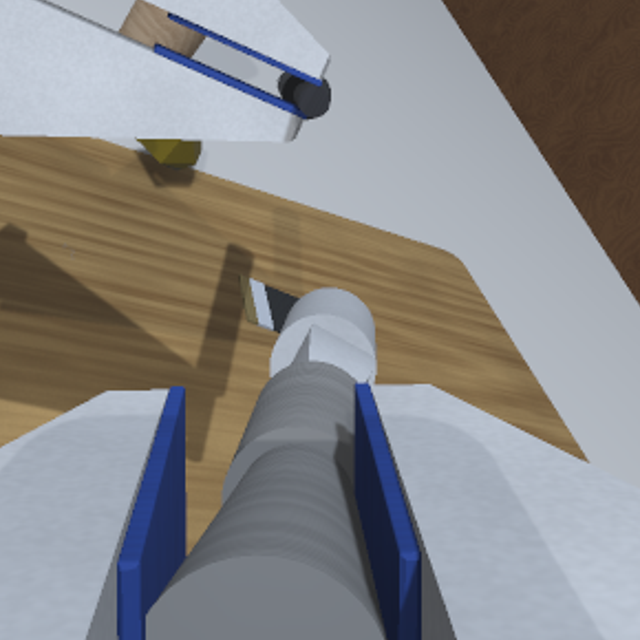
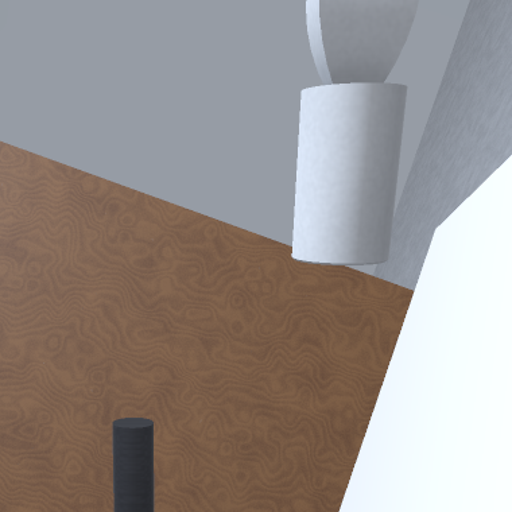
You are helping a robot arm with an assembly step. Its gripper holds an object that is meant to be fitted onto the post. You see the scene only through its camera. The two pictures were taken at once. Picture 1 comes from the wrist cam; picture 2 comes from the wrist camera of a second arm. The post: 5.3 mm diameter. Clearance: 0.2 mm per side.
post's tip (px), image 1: (314, 102)
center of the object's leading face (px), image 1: (329, 332)
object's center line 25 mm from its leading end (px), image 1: (321, 372)
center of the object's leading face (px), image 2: (339, 259)
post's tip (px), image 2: (133, 422)
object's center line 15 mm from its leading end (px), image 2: (348, 147)
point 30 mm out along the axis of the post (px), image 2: (130, 171)
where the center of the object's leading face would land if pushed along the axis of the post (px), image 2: (330, 394)
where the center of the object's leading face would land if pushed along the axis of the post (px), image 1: (322, 301)
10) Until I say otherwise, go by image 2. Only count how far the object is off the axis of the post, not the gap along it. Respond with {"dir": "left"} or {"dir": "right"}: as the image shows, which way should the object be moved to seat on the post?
{"dir": "left"}
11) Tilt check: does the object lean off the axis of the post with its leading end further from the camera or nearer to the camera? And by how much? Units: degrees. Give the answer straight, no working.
7° further
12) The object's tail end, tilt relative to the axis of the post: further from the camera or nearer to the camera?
nearer
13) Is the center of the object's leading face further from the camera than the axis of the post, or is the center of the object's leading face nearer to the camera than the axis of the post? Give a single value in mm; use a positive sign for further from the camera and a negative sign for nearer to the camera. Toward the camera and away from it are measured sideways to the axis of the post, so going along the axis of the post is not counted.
20
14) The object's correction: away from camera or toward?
Toward the camera.
